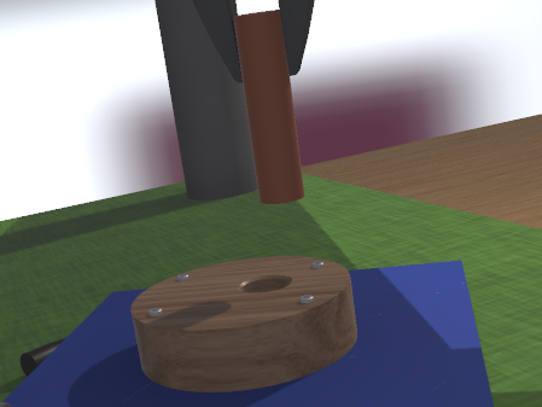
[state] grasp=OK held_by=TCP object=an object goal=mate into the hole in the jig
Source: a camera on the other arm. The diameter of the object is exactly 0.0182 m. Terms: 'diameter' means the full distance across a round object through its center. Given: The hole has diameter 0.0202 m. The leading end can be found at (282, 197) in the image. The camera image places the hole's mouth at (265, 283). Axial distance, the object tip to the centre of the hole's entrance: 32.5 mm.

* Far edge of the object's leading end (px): (281, 192)
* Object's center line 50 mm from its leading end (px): (265, 71)
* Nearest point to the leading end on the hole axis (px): (253, 205)
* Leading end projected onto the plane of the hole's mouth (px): (293, 275)
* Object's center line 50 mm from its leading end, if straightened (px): (264, 71)
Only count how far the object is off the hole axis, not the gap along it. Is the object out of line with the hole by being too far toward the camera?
No
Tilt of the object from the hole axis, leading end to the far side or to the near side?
Far side
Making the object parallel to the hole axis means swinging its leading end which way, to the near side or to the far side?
Near side
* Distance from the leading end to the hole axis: 12.9 mm
